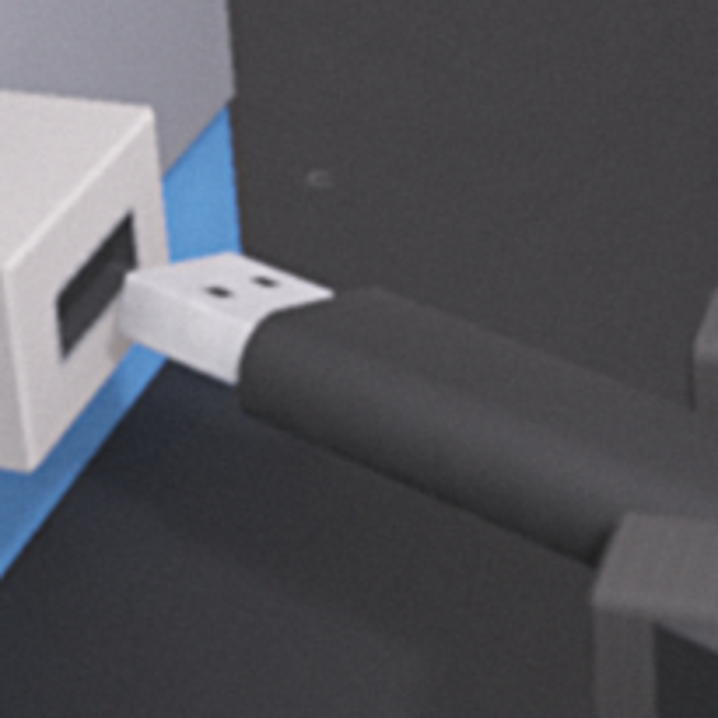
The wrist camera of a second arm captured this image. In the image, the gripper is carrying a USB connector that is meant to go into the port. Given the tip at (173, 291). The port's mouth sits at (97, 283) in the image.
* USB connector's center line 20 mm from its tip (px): (404, 387)
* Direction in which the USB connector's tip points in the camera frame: [-0.82, -0.27, 0.51]
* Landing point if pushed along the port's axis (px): (117, 283)
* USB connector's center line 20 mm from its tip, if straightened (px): (443, 328)
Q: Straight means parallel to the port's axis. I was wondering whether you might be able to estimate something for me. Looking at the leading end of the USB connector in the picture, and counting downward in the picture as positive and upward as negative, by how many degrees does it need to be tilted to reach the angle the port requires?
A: +12°
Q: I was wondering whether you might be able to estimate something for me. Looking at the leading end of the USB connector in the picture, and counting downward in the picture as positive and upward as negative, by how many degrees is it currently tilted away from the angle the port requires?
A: -12°
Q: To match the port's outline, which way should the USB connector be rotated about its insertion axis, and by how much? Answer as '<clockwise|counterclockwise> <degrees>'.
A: counterclockwise 19
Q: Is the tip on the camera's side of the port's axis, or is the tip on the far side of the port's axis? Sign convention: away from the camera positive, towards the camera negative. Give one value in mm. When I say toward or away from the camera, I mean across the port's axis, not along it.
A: 3
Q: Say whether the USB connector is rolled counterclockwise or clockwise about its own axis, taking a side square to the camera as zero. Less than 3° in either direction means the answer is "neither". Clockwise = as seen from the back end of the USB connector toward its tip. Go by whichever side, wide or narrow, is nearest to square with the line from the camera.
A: Counterclockwise
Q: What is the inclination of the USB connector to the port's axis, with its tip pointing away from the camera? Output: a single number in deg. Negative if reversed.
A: 12
